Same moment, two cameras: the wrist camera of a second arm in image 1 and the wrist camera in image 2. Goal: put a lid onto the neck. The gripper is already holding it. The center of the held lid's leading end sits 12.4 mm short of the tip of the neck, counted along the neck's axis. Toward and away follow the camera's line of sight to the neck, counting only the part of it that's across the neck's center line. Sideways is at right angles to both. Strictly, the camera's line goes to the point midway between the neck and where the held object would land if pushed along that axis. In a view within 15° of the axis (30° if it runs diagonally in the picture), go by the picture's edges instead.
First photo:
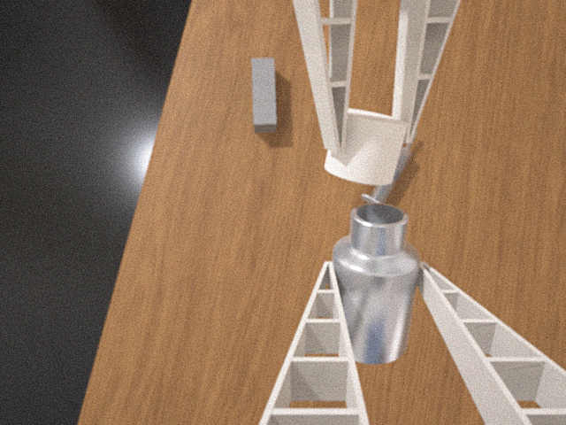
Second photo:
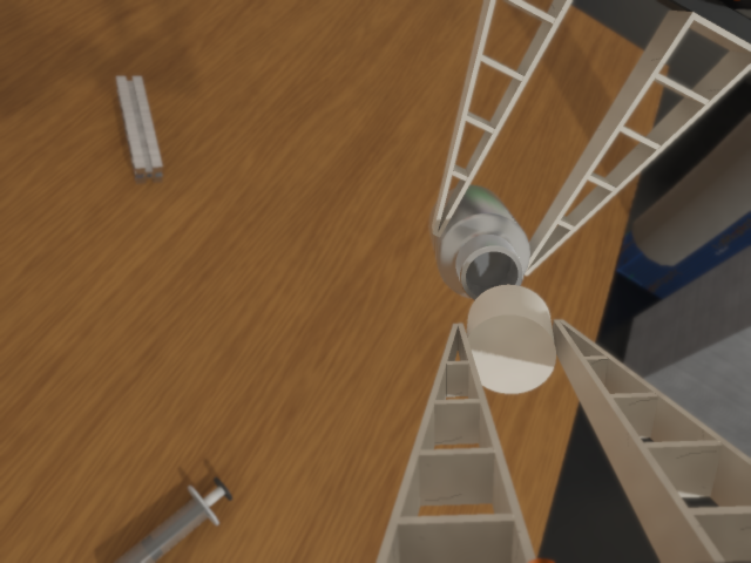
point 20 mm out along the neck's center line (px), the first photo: (385, 160)
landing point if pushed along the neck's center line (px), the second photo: (501, 304)
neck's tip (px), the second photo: (491, 276)
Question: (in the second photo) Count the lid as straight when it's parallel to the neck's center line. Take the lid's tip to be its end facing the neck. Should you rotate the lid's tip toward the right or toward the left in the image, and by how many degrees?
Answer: Toward the left, 10°
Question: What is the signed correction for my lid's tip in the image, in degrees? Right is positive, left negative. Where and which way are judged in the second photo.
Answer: -10°
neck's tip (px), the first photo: (379, 213)
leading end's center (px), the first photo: (358, 174)
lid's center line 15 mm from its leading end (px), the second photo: (509, 344)
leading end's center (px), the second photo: (508, 321)
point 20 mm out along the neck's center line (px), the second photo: (504, 302)
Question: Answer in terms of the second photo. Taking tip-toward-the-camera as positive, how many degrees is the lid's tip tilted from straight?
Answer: -5 degrees
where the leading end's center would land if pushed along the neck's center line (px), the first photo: (355, 205)
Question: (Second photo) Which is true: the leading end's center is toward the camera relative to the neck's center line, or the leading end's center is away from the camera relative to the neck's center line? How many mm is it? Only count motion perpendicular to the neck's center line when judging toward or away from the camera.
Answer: away, 11 mm
